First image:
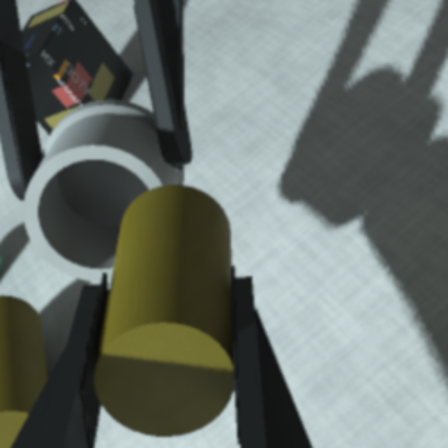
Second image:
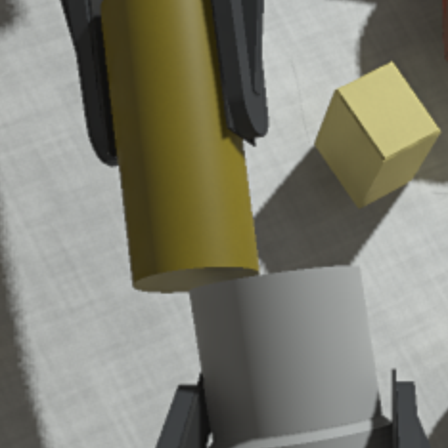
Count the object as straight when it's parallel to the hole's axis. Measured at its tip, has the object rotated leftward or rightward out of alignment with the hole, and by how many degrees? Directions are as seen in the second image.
Leftward, 2°
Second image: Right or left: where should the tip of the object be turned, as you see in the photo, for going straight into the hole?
right
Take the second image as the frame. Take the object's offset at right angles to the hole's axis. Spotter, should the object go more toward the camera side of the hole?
Yes
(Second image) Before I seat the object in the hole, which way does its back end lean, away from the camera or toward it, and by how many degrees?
Away from the camera, by 6 degrees.
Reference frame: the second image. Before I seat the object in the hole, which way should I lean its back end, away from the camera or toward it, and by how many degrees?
Toward the camera, by 6 degrees.
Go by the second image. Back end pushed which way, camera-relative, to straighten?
Toward the camera.
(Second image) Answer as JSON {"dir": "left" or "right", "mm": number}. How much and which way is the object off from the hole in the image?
{"dir": "left", "mm": 14}
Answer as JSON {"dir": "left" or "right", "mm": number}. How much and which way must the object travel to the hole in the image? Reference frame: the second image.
{"dir": "right", "mm": 14}
